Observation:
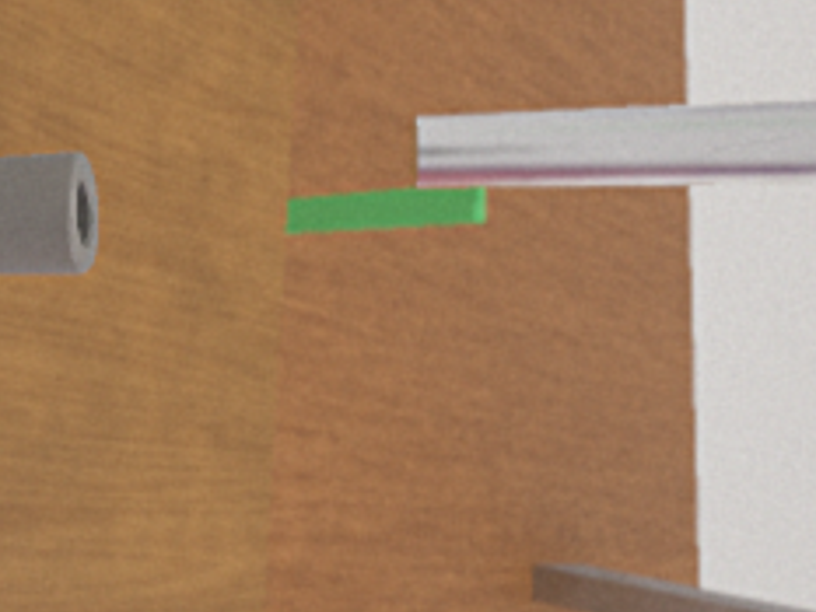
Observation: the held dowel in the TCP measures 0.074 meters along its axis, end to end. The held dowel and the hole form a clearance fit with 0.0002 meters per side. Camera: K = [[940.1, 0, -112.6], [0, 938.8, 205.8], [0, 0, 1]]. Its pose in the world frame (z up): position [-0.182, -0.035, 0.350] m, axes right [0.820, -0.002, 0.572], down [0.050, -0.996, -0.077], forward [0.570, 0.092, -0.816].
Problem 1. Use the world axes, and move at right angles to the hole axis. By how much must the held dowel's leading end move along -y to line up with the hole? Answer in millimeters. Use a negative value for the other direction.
3.8

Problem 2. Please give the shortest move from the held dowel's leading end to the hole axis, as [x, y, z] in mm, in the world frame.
[4.4, -3.8, -2.5]

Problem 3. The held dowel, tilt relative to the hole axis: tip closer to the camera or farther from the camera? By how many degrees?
Closer, 1°

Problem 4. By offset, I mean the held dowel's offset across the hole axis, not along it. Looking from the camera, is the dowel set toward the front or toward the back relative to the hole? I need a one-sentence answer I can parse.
It is set toward the front.

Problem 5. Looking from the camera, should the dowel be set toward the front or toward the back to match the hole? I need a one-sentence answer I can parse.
It should be set toward the back.

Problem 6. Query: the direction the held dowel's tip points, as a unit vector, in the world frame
[-0.52, 0.03, -0.86]

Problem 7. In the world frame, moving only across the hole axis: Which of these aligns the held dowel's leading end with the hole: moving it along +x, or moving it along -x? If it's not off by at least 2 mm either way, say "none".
+x

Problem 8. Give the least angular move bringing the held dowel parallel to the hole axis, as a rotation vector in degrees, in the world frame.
[-2, -2, 1]

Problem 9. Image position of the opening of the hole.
(85, 212)

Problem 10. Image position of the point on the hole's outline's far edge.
(92, 211)

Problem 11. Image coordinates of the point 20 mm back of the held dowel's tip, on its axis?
(696, 144)

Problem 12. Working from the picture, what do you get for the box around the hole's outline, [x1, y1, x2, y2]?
[77, 180, 92, 244]

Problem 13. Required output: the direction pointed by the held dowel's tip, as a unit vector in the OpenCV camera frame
[-0.91, 0.01, 0.41]

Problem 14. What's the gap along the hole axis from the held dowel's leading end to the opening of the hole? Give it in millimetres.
31.1 mm

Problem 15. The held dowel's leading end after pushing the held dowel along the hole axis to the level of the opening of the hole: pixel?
(72, 172)

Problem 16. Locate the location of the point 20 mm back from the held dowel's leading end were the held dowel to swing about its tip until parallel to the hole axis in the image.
(698, 136)

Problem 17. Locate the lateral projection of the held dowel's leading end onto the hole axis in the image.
(413, 199)
